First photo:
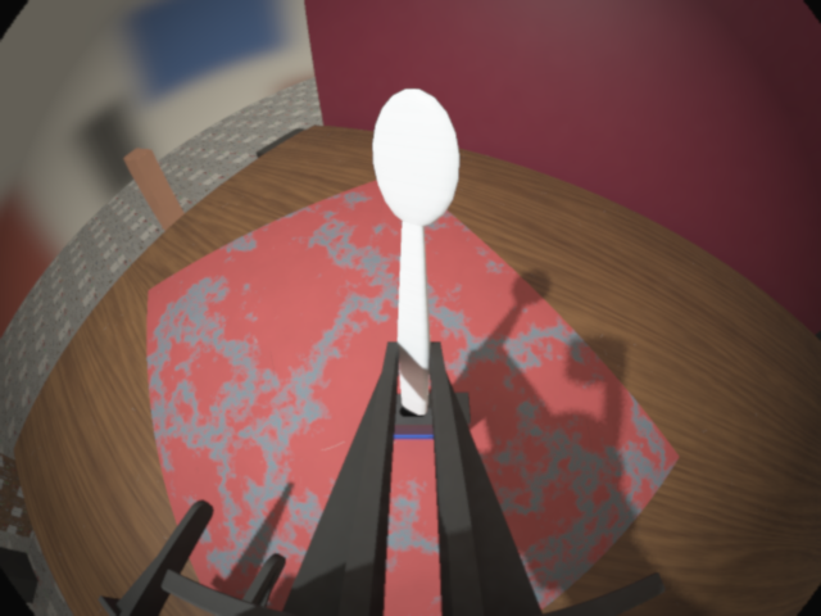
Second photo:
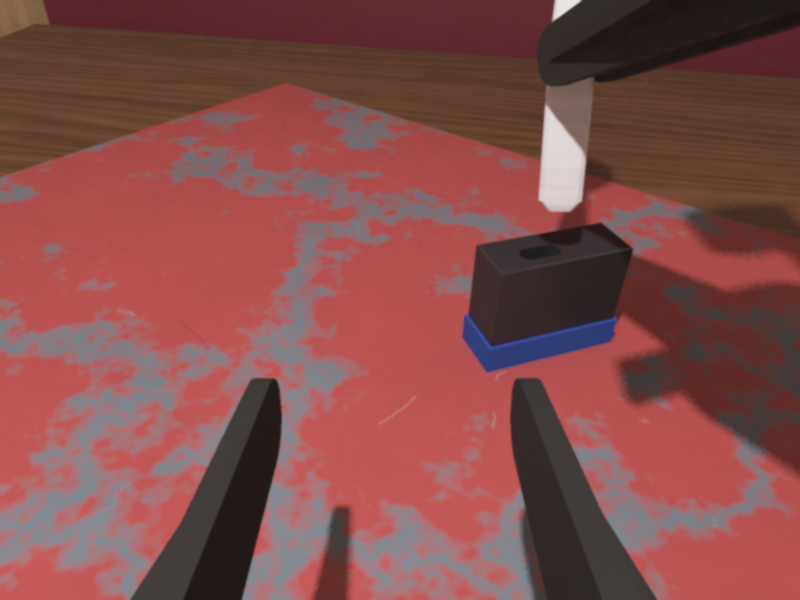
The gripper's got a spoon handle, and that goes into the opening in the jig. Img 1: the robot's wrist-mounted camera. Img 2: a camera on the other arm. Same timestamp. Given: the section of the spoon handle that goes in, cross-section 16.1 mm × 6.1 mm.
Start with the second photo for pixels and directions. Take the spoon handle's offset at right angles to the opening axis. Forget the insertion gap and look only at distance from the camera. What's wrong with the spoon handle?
Too close to the camera.

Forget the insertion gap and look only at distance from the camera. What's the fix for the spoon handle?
Move it away from the camera.

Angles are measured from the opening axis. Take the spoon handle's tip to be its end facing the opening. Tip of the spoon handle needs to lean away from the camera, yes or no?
Yes

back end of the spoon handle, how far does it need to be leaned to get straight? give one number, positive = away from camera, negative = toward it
-9.3°

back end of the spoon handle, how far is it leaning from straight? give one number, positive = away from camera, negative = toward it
+9.3°

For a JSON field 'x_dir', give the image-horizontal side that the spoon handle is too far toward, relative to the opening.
right

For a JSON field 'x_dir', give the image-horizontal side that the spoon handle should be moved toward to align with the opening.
left

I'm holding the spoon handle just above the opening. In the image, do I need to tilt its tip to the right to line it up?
No

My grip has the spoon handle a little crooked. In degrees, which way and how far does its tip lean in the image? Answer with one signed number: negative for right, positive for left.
-5.9°
